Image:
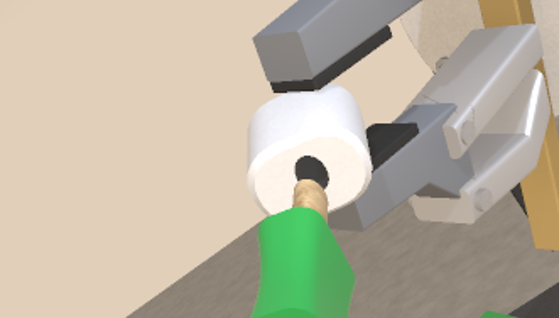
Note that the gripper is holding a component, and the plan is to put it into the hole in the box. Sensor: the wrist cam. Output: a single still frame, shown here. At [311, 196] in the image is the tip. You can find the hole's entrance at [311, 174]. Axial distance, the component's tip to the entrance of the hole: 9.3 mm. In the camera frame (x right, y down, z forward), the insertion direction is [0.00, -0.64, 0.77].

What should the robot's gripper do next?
Swing the component's rear end 5 degrees right, pivoting on its tip. Shift the component 1.7 mm to the far side. Then push it straight in.

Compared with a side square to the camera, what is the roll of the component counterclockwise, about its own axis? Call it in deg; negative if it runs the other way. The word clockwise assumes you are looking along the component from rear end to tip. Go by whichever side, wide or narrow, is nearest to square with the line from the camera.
28

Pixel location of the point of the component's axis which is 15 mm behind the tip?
[307, 255]

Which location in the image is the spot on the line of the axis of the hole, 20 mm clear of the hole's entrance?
[318, 245]

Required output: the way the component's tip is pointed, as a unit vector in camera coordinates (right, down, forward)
[0.08, -0.66, 0.75]

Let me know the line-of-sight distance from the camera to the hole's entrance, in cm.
15.3 cm

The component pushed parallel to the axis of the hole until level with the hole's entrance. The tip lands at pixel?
[308, 165]

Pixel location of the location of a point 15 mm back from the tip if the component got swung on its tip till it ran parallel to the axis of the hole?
[316, 253]
